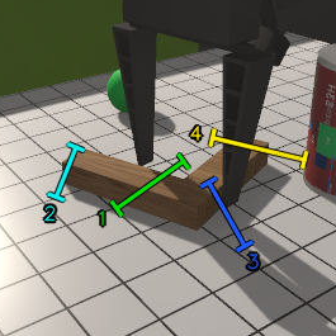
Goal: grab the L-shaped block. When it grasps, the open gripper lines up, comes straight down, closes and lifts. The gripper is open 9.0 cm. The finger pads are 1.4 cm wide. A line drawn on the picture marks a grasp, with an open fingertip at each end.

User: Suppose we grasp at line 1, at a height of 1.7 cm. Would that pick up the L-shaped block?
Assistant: Yes
